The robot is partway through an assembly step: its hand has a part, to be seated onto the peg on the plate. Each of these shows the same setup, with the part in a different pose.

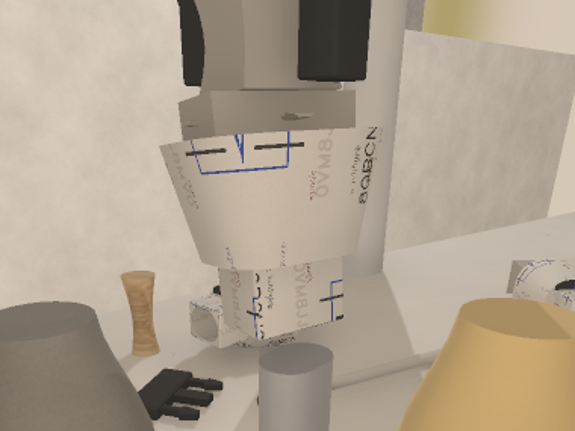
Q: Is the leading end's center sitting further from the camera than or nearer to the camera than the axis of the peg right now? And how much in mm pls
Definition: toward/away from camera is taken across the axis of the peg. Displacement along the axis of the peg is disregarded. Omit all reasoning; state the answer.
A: Further, 4.2 mm
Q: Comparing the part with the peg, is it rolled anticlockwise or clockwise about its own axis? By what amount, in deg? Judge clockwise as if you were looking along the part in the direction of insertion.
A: Clockwise, 18°
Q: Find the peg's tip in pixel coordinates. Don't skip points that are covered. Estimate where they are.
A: (296,357)

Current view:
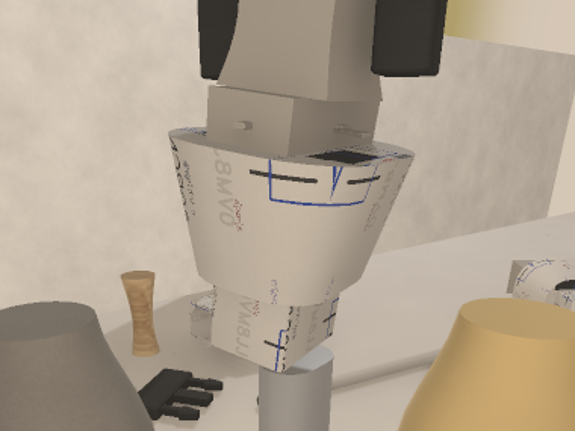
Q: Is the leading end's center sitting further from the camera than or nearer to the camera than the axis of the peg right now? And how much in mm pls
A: Nearer, 9.2 mm
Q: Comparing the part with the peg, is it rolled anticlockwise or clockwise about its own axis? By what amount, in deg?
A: Anticlockwise, 9°
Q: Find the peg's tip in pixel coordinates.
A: (296,357)

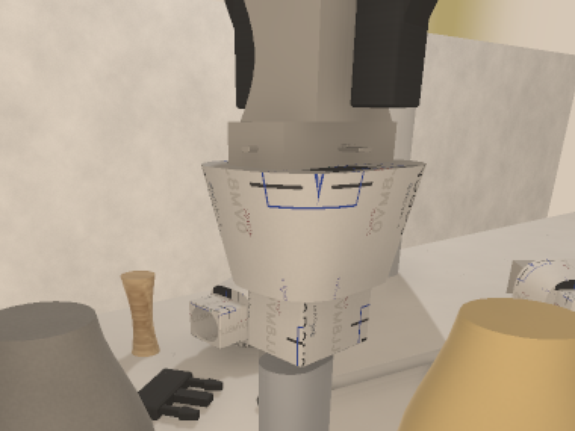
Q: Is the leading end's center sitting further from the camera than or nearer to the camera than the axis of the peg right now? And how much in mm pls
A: Further, 3.1 mm
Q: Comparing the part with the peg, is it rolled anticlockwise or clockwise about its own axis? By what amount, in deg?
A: Clockwise, 6°
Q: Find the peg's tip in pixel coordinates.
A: (296,357)

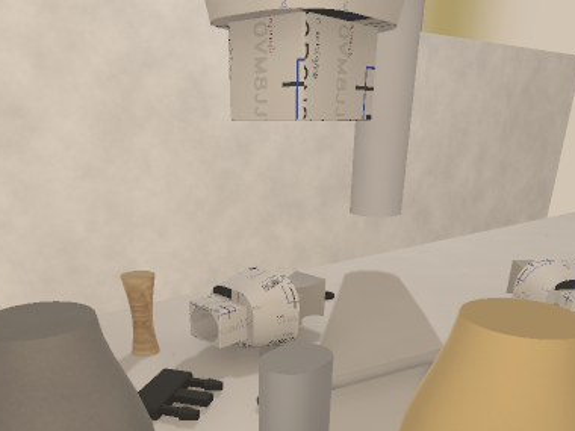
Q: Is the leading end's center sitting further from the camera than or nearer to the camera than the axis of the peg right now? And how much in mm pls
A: 0.0 mm
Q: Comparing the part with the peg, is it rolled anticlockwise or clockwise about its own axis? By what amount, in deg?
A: 0°
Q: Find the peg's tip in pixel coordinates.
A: (296,357)

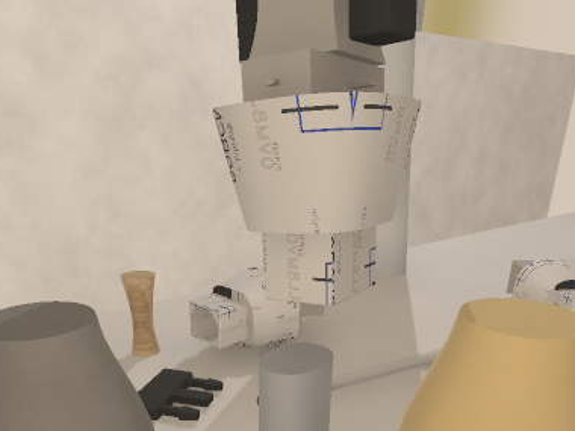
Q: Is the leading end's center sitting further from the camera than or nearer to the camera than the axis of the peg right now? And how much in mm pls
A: Further, 10.4 mm
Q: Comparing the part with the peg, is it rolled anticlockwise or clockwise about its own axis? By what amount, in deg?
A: Anticlockwise, 7°
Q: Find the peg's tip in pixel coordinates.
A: (296,357)

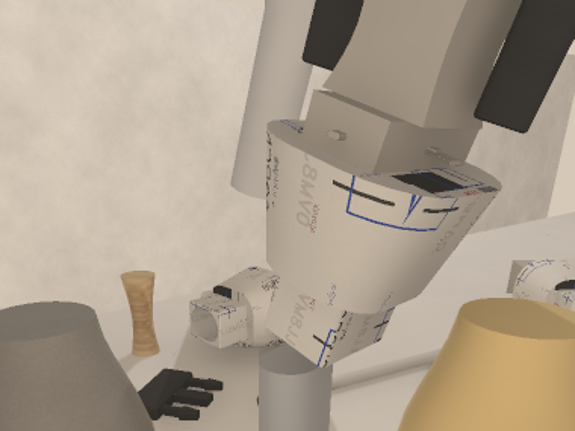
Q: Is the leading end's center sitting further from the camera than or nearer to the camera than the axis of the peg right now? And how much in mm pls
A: Nearer, 2.0 mm
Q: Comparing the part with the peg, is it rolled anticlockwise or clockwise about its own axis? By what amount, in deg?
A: Clockwise, 2°
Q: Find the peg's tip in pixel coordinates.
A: (296,357)

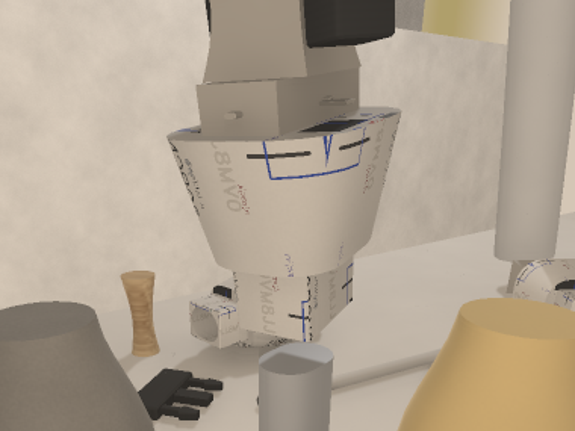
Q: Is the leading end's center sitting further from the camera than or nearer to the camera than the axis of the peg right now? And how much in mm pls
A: 0.0 mm
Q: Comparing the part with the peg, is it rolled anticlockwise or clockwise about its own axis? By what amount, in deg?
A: Anticlockwise, 10°
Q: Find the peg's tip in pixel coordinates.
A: (296,357)
